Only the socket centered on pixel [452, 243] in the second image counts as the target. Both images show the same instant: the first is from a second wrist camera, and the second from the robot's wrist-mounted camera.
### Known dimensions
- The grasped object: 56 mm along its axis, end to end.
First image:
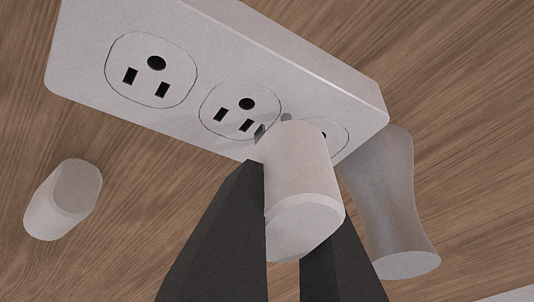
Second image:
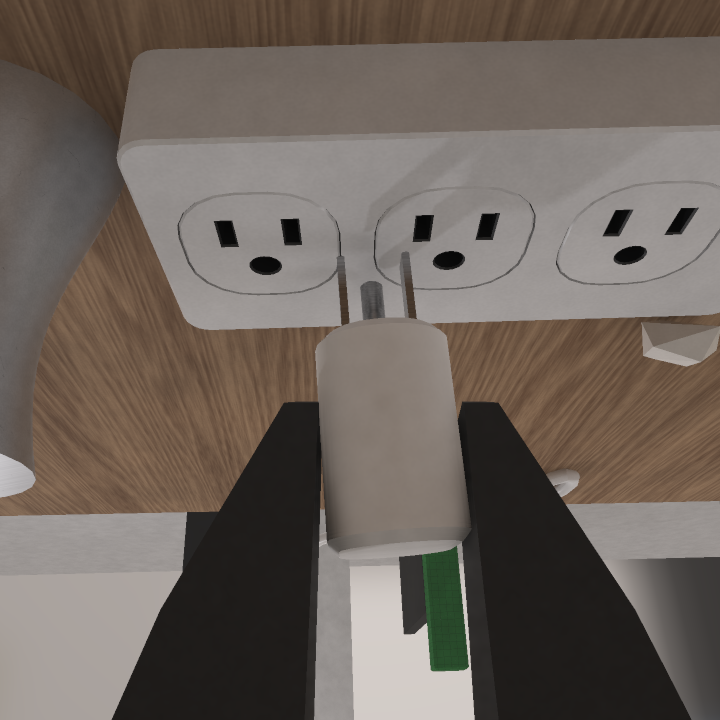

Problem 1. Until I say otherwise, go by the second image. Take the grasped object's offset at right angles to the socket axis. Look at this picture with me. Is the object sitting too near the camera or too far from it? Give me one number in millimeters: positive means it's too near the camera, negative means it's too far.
-3 mm

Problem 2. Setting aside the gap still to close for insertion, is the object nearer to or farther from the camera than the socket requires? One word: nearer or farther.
farther

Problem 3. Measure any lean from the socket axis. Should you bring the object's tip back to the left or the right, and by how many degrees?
The right, 1.6°

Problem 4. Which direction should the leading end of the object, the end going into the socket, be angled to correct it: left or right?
right

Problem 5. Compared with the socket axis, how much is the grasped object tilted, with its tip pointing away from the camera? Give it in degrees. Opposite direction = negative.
-7.9
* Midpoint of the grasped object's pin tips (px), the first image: (278, 126)
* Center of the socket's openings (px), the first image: (239, 112)
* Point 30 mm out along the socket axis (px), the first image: (238, 169)
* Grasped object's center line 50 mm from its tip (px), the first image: (291, 220)
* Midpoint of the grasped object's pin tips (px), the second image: (371, 272)
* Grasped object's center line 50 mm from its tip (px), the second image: (394, 518)
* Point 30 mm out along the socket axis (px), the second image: (467, 376)
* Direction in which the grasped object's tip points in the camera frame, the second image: [-0.08, -0.94, 0.34]
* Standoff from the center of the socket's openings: 3 mm
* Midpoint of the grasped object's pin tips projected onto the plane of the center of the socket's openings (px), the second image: (371, 259)
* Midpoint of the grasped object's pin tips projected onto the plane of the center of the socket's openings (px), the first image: (277, 120)

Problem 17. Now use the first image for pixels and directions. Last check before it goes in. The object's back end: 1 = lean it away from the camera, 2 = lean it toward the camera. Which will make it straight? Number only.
1

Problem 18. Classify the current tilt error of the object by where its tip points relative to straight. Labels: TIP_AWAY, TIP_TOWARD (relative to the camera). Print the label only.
TIP_AWAY
